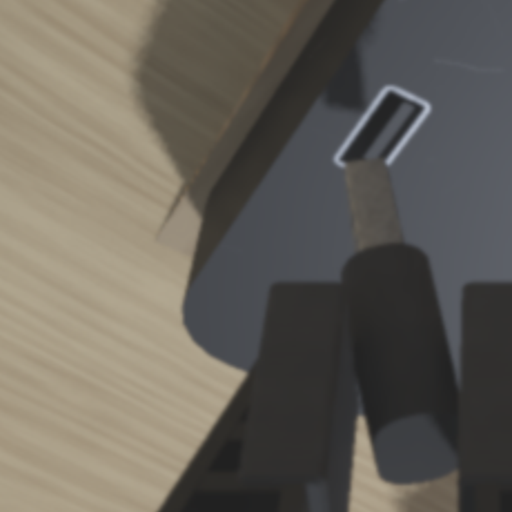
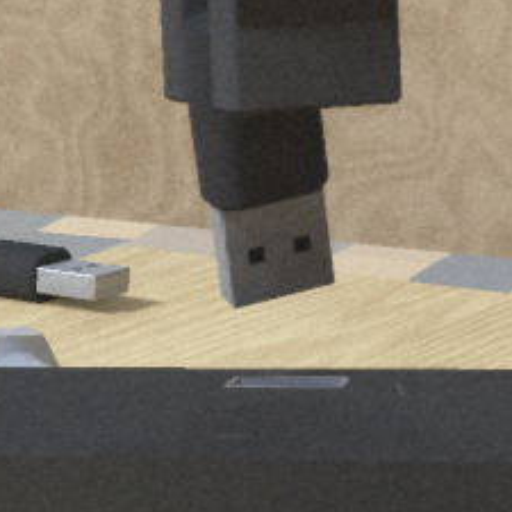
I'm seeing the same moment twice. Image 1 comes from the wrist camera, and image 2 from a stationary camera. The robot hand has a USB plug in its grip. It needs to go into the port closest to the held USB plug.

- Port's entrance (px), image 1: x=381, y=133
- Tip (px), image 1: x=367, y=194
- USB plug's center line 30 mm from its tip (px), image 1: x=416, y=432
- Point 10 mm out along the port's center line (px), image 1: x=375, y=192
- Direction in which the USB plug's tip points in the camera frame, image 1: [-0.21, -0.76, 0.61]
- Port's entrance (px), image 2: x=286, y=382
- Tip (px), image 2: x=278, y=290
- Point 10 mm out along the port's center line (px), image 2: x=282, y=293
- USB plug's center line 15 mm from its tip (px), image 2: x=262, y=164
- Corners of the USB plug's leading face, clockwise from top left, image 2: x=220, y=296, x=321, y=270, x=336, y=284, x=234, y=310
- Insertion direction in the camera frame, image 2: [0.05, 1.00, 0.08]
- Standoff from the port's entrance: 10.2 mm
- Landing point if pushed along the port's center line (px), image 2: x=282, y=381
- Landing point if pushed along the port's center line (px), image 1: x=373, y=134
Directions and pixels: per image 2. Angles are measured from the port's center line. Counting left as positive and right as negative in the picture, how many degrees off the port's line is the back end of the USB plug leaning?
4.5°
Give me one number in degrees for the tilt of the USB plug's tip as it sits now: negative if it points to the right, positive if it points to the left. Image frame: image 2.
-4.5°
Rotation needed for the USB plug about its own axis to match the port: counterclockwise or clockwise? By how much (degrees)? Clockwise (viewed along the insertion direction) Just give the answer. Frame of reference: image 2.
Clockwise, 32.0°
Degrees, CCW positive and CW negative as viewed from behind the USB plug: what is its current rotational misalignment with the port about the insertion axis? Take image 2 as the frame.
32.0°
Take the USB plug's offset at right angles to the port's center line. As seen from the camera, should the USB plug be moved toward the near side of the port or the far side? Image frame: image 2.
near
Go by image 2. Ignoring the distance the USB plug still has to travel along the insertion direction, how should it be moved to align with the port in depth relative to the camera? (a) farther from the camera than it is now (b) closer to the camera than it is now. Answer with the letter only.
b
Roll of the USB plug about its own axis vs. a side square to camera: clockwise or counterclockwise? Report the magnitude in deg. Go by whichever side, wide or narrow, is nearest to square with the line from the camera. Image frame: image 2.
Counterclockwise, 17.2°
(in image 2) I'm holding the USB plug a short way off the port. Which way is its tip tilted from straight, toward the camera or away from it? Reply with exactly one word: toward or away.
away
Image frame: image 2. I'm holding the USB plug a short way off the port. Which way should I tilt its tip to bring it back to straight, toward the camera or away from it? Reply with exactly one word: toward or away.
toward
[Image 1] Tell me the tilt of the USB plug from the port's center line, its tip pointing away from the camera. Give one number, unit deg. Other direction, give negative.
-7.4
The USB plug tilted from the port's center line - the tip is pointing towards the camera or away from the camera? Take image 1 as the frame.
Towards
